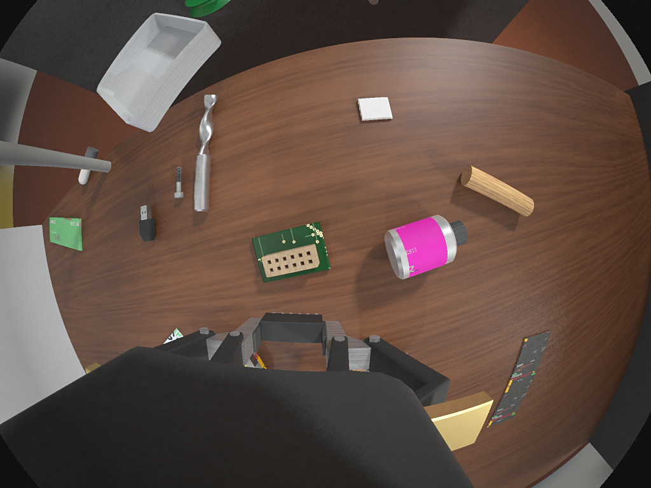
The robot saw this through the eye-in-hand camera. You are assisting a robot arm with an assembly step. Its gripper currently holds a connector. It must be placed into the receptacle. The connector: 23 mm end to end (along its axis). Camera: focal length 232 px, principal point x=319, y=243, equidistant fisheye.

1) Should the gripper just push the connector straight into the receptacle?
Not yet. Swing the connector's rear end 5.7° left and 5.9° down in the image, pivoting on its leading end. Turn it 14.1° counterclockwise, as seen from its rear end. Move the connector 5 mm left and 32 mm up in the image. Then slide it straight in.
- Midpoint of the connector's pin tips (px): x=295, y=318
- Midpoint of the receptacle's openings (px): x=289, y=262
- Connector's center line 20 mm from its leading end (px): x=291, y=330
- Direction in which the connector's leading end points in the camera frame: [-0.01, -0.01, 1.00]
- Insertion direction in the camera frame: [0.09, -0.11, 0.99]
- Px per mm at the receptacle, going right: 1.6
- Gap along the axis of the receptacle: 10 mm
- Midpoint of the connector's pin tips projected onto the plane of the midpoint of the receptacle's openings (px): x=298, y=311
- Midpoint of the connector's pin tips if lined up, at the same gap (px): x=285, y=265
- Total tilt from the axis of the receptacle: 8.2°
